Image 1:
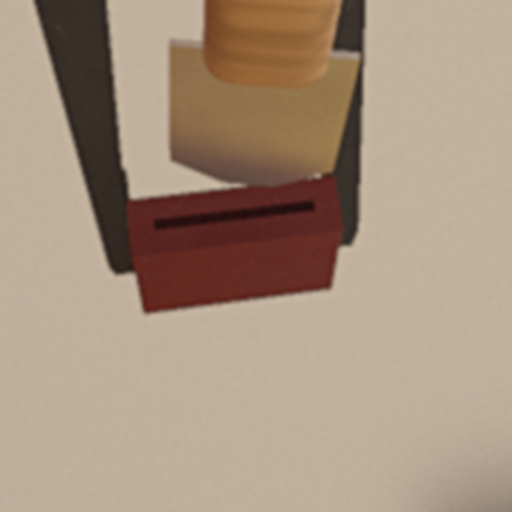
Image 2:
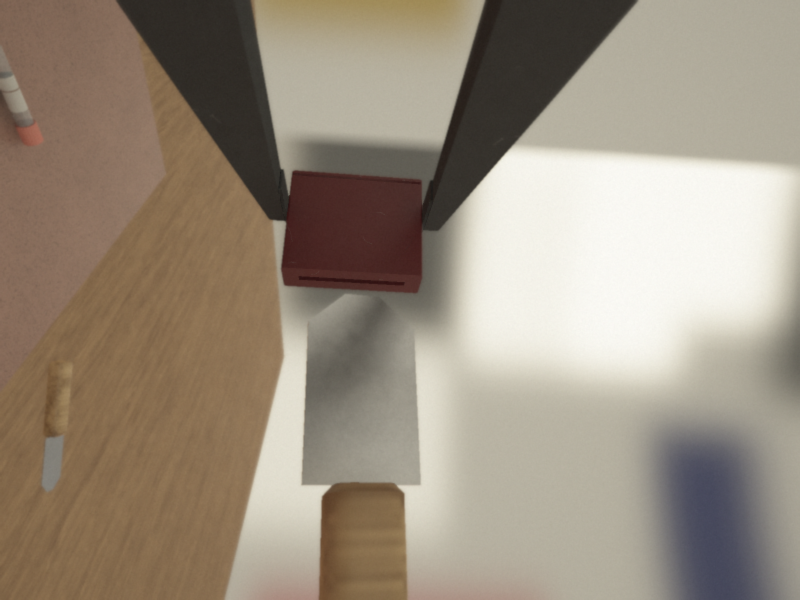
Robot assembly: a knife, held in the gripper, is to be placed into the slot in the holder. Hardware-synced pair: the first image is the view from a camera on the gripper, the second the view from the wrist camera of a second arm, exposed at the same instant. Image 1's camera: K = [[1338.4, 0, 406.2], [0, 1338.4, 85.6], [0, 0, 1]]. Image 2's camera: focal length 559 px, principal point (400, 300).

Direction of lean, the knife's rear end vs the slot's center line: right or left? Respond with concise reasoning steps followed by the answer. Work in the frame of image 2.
Tip at (362, 295)
50 mm back along its center line: (362, 512)
If it were straight, that would be at (352, 512)
The difference has a component of 10.5 px right
At about 4.81 px/mm, that's 10.5 / 4.81 = 2.2 mm
Its rear end leans asin(2.2 / 50) = 3° that way, so its tip points left
Answer: Right

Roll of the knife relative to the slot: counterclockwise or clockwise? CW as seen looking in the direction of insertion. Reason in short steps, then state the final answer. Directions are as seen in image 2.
Across its tip, its midline runs from (345, 294) to (378, 297)
Matched to the slot, that would run from (344, 295) to (379, 295)
So it's rolled about 10° clockwise
Answer: Clockwise

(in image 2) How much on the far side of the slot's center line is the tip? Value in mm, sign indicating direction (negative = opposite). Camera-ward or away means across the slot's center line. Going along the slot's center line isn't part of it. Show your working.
Image 2: tip at (362, 295), slot at (351, 280)
Image 1: tip at (249, 183), slot at (235, 215)
Let g be the gap along the axis, d the offset away from image 2's camera, and s the offset to the right in image 2
s ≈ 2.7 mm
In image 2 it looks 3.5 mm out along the axis: 0.89 g + 0.45 d = 3.5
In image 1 it looks 5.1 mm out along the axis: 0.38 g - 0.92 d + 0.11 s = 5.1
Solving: g = 5.4 mm, d = -3.0 mm
Answer: -3.0

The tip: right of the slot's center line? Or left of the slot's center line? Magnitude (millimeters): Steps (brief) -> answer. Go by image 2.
Tip at (362, 295), slot at (351, 280)
Gap along the axis ≈ 5.4 mm
Pushed straight in, it lands at (363, 276)
Its miss has a component of 10.8 px right
Scale that way ≈ 3.98 px/mm
Offset = 10.8 / 3.98 = 2.7 mm
Answer: 2.7 mm right
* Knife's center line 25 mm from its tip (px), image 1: (257, 114)
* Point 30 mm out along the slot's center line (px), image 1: (234, 136)
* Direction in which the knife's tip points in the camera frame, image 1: [-0.15, 0.47, 0.87]
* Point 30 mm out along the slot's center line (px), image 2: (345, 396)
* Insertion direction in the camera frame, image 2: [0.01, -0.91, 0.42]
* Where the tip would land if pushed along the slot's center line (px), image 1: (249, 196)
